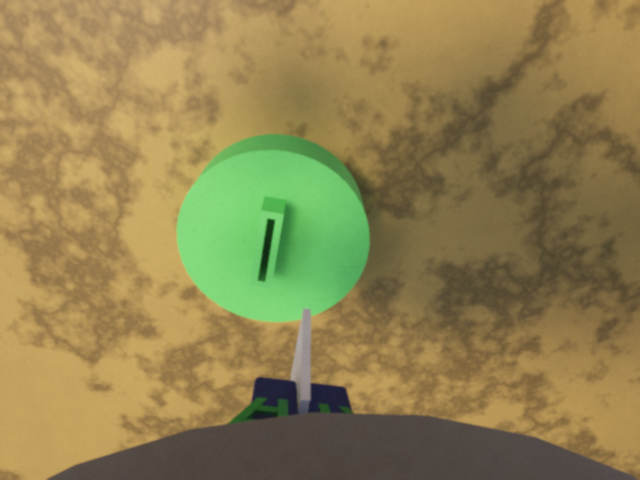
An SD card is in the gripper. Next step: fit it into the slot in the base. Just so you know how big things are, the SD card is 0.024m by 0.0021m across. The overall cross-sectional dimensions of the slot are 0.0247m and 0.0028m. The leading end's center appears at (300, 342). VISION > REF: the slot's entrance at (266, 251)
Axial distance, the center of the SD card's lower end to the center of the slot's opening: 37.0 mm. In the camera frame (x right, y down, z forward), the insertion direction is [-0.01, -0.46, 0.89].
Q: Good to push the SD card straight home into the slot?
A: Not yet. Shift the SD card 13.6 mm to the left and 7.6 mm nearer to the camera. Then push it straight in.
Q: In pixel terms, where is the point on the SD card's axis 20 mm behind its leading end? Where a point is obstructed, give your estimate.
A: (298, 397)
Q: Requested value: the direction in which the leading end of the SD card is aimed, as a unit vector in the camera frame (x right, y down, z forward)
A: [-0.01, -0.47, 0.88]
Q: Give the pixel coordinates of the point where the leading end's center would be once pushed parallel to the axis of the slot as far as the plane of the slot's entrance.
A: (303, 274)
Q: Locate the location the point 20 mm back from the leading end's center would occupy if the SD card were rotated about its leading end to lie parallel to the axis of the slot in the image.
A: (298, 396)
